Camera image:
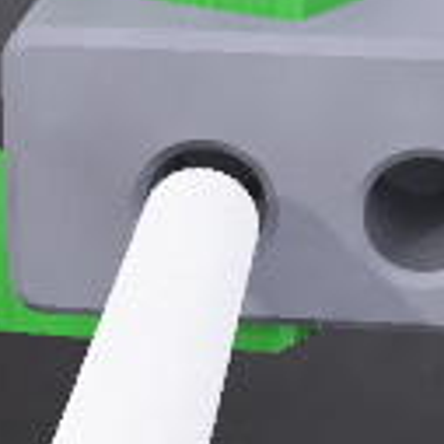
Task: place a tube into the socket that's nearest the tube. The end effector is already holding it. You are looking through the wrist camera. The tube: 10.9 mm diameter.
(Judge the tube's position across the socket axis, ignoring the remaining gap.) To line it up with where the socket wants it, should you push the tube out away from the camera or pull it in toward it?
Push out
